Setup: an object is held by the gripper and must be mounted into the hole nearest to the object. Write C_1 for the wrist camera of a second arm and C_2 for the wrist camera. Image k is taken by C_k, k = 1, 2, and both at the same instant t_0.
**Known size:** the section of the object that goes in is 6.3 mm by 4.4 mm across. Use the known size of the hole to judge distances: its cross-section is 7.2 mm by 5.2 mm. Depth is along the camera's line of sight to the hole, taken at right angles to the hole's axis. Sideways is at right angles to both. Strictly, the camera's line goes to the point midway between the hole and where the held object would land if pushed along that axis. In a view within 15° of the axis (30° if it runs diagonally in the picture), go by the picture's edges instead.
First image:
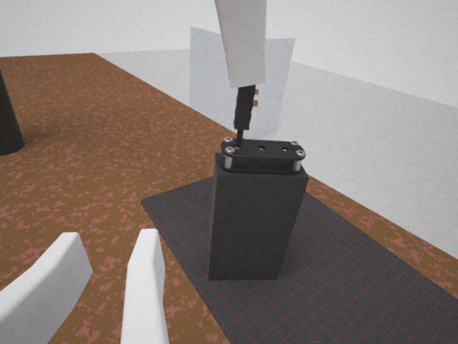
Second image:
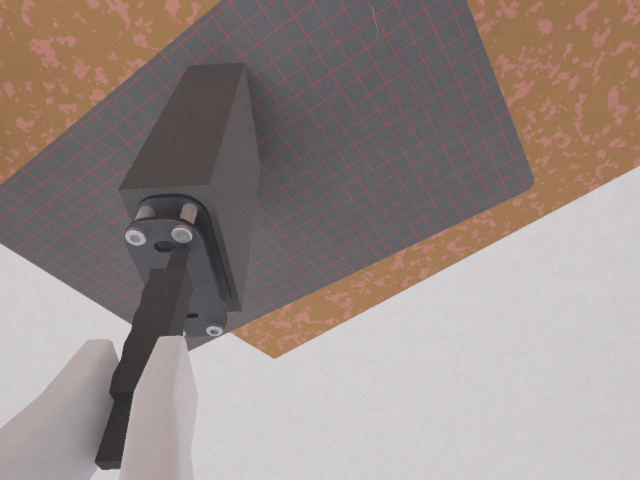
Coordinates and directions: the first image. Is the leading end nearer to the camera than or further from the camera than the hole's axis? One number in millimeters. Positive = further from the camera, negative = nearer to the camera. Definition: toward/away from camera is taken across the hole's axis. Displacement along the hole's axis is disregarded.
5.4
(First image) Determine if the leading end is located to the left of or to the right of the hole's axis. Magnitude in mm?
0.9 mm right
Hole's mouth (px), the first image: (237,146)
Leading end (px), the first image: (238,142)
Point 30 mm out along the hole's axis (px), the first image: (242,107)
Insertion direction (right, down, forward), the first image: [-0.10, 0.83, 0.54]
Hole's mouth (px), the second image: (164,246)
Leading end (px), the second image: (180,252)
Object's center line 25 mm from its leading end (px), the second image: (163,310)
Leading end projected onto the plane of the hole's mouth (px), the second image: (181,249)
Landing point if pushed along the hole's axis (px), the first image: (238,143)
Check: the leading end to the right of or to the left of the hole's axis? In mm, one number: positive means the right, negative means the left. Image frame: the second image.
5.4
